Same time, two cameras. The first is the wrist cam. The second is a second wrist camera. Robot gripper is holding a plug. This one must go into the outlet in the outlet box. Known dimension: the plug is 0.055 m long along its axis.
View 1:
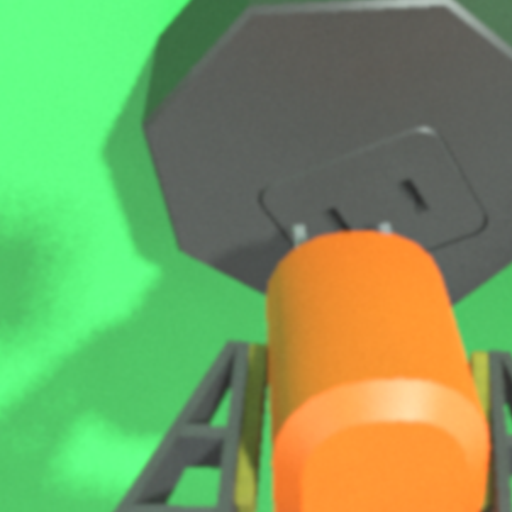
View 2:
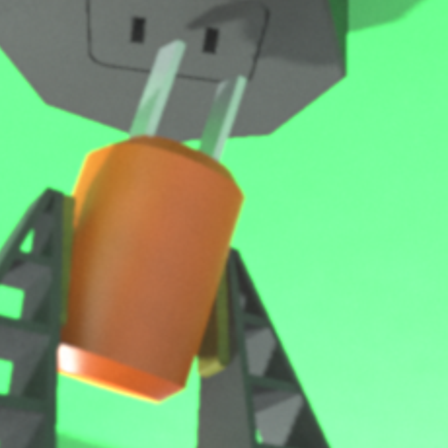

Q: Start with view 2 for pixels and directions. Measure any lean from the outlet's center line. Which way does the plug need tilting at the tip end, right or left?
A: Left

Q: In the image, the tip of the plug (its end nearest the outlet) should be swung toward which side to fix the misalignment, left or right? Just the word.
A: left

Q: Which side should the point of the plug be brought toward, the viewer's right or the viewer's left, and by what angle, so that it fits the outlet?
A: The viewer's left, 11°

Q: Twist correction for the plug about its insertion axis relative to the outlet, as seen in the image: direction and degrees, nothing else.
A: counterclockwise 29°

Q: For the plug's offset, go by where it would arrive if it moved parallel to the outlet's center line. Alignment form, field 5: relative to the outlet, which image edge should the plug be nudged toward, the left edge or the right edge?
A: Left edge

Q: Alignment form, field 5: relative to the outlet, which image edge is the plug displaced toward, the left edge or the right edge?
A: Right edge

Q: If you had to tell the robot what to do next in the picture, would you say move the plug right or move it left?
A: I'd say move it left.

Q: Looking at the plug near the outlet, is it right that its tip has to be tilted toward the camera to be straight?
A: No

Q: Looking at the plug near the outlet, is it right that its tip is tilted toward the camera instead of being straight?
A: Yes
